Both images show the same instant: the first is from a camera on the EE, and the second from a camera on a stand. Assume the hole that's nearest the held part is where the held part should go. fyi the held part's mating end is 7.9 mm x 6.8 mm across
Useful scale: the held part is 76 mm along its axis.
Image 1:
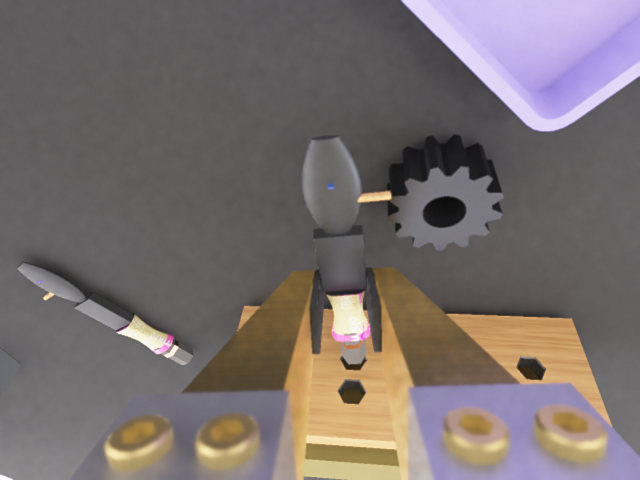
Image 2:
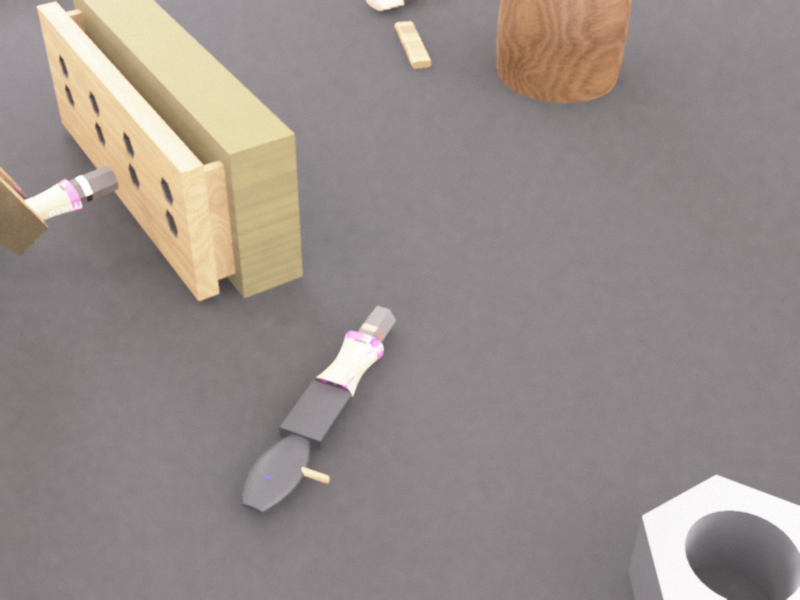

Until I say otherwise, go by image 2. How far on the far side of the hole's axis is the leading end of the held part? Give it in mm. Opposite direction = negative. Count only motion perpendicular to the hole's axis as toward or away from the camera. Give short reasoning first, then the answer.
Image 2: leading end at [113, 176], hole at [133, 176]
Image 1: leading end at [354, 354], hole at [353, 359]
Let g be the gap along the axis, d the offset away from image 2's camera, and s the offset downward in image 2
s ≈ -1.8 mm
In image 2 it looks 5.8 mm out along the axis: 0.97 g + 0.24 d = 5.8
In image 1 it looks 0.3 mm across the axis (right is positive): 0.87 d - 0.5 s = 0.3
Solving: g = 6.2 mm, d = -0.7 mm
=> -0.7
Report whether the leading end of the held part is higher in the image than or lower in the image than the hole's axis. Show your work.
Leading end at [113, 176], hole at [133, 176]
Gap along the axis ≈ 6.2 mm
Pushed straight in, it lands at [132, 170]
Its miss has a component of 5.9 px toward the top of the picture
Scale that way ≈ 3.32 px/mm
Offset = 5.9 / 3.32 = 1.8 mm
=> Higher
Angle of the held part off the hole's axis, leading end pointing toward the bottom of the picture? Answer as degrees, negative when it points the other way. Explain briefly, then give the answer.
Leading end at [113, 176]
20 mm back along its center line: [51, 203]
If it were straight, that would be at [48, 196]
The difference has a component of 6.8 px toward the bottom of the picture
At about 3.44 px/mm, that's 6.8 / 3.44 = 2.0 mm
Its rear end leans asin(2.0 / 20) = 6° that way, so its leading end points toward the top of the picture
=> -6
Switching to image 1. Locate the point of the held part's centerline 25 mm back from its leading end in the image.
[347, 304]
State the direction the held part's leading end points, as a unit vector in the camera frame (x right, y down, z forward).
[0.12, 0.74, 0.66]
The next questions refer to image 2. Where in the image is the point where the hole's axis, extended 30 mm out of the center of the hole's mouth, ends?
[38, 206]
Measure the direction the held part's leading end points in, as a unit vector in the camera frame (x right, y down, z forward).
[0.80, -0.43, 0.41]
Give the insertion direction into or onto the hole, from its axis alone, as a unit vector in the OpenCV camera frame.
[0.84, -0.34, 0.42]
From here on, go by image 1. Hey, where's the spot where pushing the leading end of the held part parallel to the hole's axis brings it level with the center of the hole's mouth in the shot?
[354, 364]
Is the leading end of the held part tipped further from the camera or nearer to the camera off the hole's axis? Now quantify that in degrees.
5° nearer
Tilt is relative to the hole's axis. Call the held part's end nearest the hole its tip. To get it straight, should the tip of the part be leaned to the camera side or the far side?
Lean it 5° to the far side.
